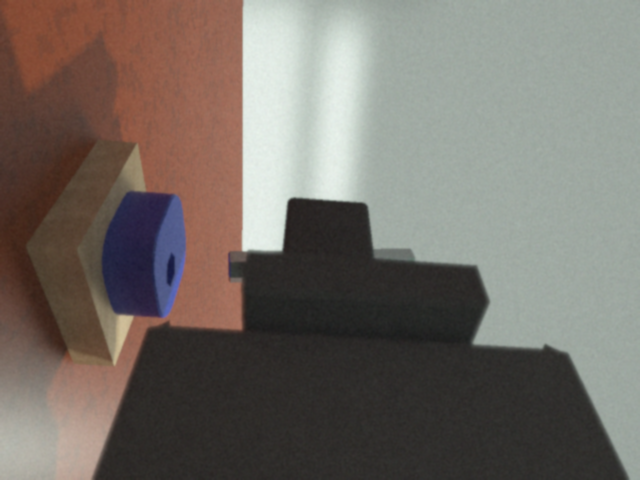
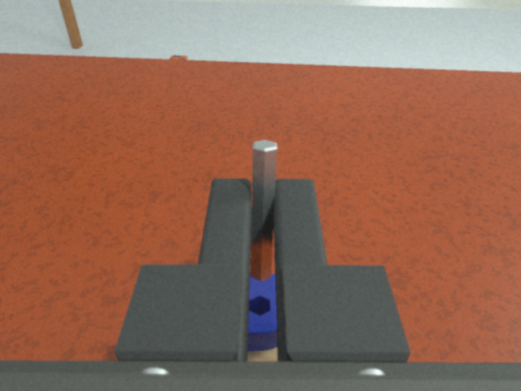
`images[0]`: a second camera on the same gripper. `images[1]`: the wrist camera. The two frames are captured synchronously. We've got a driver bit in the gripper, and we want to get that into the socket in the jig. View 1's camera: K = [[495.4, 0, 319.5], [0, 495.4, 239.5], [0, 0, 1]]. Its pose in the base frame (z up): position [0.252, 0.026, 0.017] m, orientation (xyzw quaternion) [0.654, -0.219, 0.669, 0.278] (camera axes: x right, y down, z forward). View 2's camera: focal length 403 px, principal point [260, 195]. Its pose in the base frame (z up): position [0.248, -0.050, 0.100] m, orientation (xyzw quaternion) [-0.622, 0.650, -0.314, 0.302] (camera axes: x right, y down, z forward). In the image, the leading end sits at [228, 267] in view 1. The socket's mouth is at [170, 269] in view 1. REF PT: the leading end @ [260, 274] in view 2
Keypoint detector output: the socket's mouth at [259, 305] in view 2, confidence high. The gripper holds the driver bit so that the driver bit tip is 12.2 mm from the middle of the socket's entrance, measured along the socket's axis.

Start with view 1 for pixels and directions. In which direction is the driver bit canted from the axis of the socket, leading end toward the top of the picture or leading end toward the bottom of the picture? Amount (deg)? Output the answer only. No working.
5 deg down
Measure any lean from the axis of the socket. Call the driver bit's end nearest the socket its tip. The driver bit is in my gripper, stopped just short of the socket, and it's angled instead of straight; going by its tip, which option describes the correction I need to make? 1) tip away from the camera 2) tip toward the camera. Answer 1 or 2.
1
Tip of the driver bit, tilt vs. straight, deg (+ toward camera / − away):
8°
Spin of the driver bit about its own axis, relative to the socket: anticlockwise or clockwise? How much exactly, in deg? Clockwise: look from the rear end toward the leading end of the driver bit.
3 deg clockwise
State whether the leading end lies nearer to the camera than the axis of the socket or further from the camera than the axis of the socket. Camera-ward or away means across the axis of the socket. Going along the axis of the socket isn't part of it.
Further
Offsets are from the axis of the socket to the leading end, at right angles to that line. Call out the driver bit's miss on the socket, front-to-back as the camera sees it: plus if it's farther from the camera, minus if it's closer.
+2 mm
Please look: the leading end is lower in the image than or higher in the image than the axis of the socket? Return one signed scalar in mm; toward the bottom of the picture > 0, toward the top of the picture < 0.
-1
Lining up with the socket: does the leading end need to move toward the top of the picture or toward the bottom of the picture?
Down
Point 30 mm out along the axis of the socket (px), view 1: [306, 278]
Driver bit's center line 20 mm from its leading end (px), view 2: [262, 221]
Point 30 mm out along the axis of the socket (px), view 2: [259, 240]
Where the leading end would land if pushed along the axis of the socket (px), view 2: [260, 299]
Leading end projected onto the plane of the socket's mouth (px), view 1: [173, 263]
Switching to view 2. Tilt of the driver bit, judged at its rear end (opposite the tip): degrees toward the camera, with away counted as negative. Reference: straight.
-9°
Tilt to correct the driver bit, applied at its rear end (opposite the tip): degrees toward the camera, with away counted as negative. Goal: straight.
9°
